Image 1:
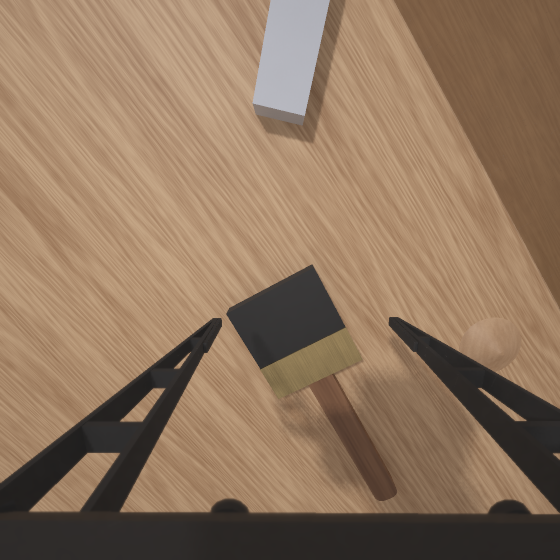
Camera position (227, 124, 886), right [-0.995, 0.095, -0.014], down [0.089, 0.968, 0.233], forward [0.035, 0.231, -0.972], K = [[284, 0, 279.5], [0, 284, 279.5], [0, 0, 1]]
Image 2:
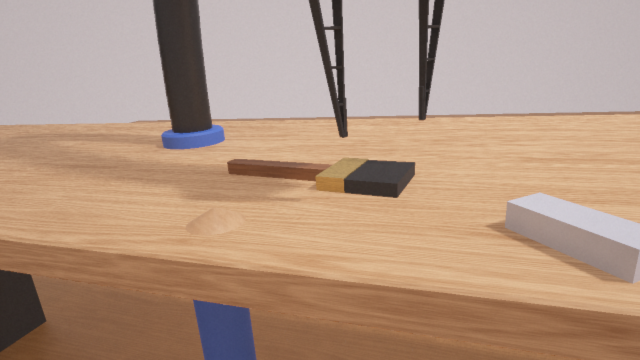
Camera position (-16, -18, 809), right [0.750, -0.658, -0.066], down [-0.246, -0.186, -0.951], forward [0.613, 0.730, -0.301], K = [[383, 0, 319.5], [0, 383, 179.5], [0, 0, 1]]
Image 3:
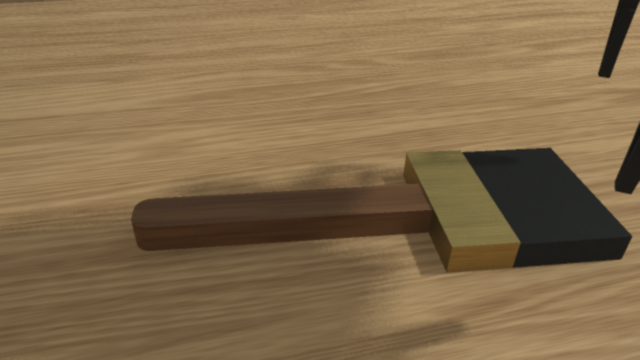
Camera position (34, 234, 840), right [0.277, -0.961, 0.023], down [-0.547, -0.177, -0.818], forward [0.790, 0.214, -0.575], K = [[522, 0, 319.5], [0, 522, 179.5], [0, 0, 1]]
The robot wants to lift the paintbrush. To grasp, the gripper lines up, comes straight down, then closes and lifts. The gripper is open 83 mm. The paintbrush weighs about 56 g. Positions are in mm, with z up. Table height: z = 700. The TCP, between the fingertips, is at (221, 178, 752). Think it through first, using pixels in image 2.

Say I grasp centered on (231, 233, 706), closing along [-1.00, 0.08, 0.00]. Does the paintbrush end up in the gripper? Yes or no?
Open fingertips: (313, 179) and (379, 160)
Their height above the table: 6 mm
Way in: clear.
The fingers overlap it by 7 mm from their tips.
Width at the pads: 48 mm
Once gripped, the pads press on it about 30° from head-on.
Weight: about 56 g
Center of mass: (333, 173), 8 mm horizontally from the middle of where it's gripped
The pads can hold that.
Answer: Yes
